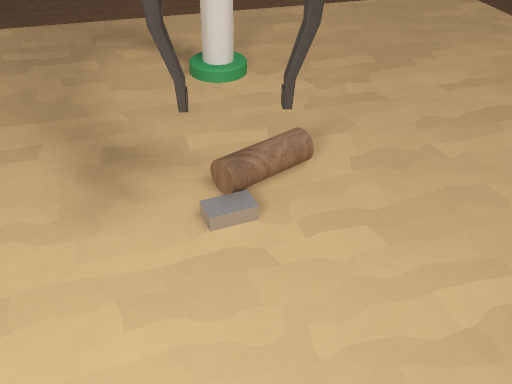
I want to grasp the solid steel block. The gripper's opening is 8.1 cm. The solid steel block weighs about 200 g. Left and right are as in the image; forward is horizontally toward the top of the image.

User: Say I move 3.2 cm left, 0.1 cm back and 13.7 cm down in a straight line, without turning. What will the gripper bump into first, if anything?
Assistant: The solid steel block
